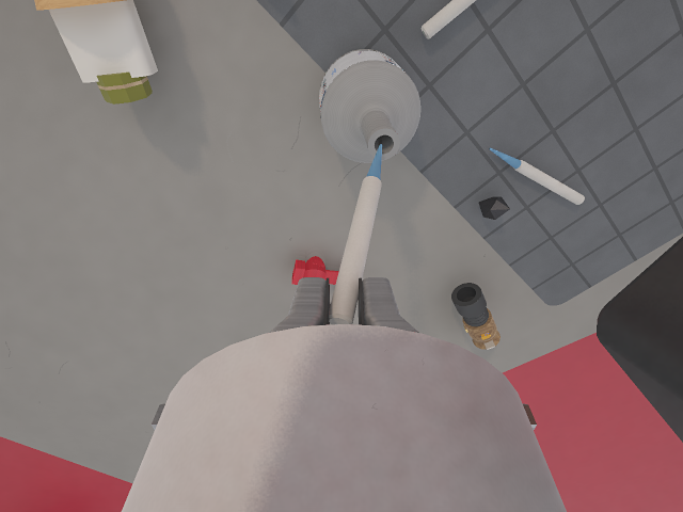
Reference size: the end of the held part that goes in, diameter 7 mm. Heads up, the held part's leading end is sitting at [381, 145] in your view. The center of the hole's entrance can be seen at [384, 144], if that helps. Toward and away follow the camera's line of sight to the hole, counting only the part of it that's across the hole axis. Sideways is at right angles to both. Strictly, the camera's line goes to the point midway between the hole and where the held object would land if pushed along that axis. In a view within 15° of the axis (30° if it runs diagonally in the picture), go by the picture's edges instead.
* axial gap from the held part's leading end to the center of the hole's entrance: 1 mm

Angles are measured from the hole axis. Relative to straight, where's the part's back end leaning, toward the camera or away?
It's leaning away from the camera.
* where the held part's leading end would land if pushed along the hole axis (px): [380, 144]

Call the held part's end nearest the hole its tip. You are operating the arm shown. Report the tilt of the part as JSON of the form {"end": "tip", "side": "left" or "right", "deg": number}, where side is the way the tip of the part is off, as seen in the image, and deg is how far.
{"end": "tip", "side": "right", "deg": 20}

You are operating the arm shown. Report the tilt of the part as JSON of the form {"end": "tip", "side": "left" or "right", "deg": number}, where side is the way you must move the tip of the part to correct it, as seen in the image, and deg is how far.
{"end": "tip", "side": "left", "deg": 20}
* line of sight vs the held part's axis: 35°
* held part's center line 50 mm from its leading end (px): [364, 215]
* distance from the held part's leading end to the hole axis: 2 mm
